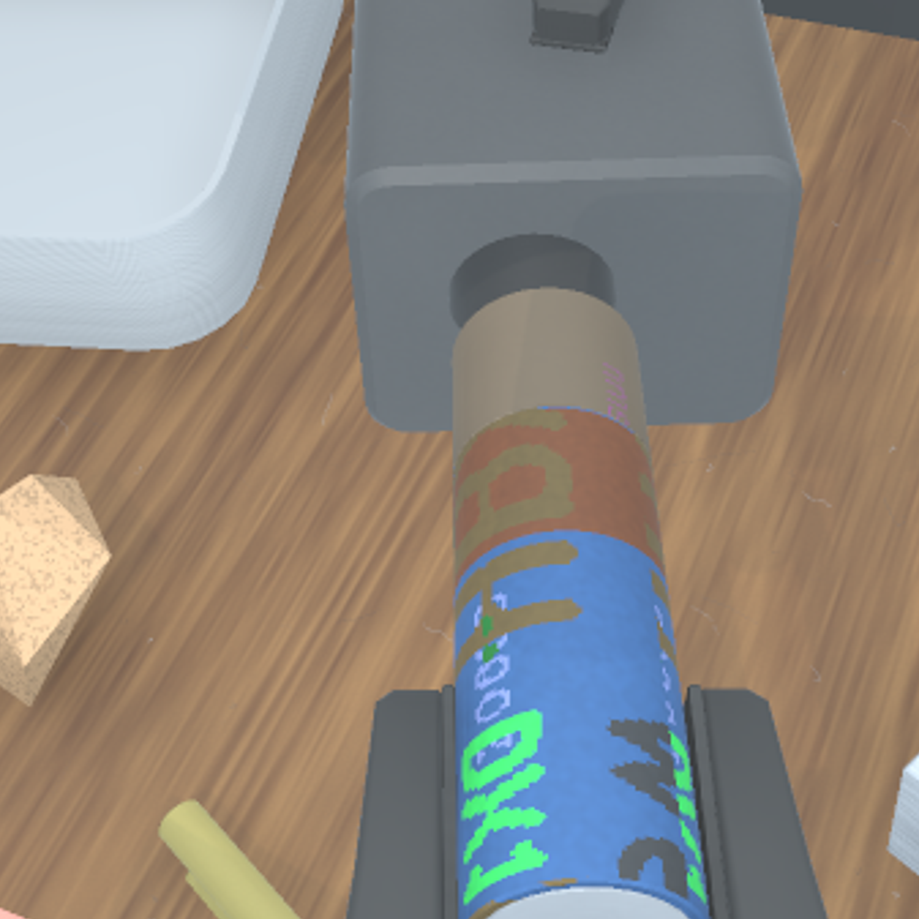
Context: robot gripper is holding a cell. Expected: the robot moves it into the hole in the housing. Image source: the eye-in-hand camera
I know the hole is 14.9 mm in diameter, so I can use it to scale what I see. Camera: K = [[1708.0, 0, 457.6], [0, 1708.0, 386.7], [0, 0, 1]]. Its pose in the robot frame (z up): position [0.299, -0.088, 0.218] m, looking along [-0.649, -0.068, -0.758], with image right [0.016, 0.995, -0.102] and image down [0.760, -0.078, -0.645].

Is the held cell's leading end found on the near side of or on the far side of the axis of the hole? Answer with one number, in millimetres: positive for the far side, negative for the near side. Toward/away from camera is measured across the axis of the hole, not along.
-9.3
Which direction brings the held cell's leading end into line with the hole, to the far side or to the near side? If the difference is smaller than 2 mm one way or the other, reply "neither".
far side
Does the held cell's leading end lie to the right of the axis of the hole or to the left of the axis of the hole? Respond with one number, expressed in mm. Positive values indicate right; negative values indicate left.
0.7
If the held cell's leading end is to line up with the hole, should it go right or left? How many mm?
0.7 mm left
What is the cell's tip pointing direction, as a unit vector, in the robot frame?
[-0.99, 0.00, -0.12]
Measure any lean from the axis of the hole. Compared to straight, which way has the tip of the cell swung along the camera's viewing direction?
Away from the camera
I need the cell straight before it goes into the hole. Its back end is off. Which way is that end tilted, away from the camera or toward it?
Toward the camera.
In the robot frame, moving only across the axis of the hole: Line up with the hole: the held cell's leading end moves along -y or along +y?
-y
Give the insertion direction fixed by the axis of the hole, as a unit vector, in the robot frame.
[-1.00, 0.00, -0.05]
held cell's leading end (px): (544, 356)
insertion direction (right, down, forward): [-0.01, -0.73, 0.69]
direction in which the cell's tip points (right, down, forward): [-0.01, -0.68, 0.73]
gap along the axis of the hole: 16.3 mm
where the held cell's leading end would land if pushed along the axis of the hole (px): (535, 216)
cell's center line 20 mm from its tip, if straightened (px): (557, 562)
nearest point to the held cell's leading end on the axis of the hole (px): (540, 436)
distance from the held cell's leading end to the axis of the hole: 9.3 mm
